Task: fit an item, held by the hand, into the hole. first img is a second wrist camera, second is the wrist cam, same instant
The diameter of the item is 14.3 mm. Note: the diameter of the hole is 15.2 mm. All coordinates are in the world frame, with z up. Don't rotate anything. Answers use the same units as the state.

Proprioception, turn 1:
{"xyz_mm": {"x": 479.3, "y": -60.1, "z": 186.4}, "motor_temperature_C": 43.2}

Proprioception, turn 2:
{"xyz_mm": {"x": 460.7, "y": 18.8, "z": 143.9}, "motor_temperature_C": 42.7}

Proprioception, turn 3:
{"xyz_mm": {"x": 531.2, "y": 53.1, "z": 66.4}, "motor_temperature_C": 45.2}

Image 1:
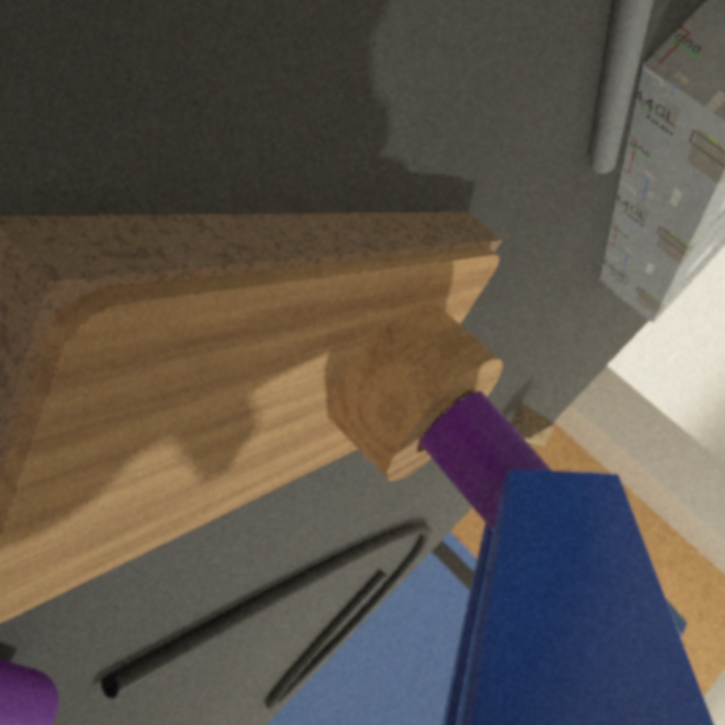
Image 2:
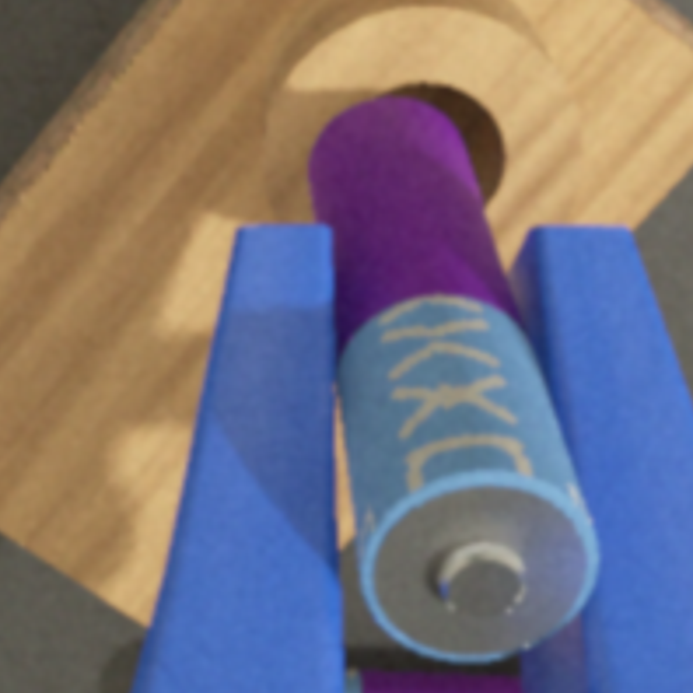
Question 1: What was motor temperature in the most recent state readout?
45.2 C
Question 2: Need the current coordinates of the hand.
{"x": 531.2, "y": 53.1, "z": 66.4}
